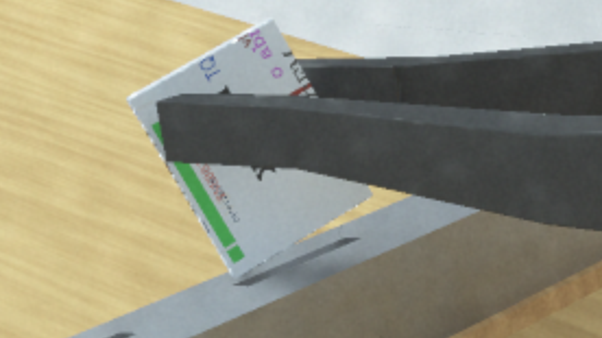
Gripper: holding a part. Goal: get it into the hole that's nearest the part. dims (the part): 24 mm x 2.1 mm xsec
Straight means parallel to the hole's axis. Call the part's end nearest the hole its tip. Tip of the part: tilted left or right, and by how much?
Right by 19°

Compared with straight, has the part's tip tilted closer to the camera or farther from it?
Farther from the camera.

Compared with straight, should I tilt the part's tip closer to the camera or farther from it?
Closer to the camera.

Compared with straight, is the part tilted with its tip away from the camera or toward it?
It's tilted with its tip away from the camera.

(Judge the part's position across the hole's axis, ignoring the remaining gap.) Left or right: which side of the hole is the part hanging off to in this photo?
right
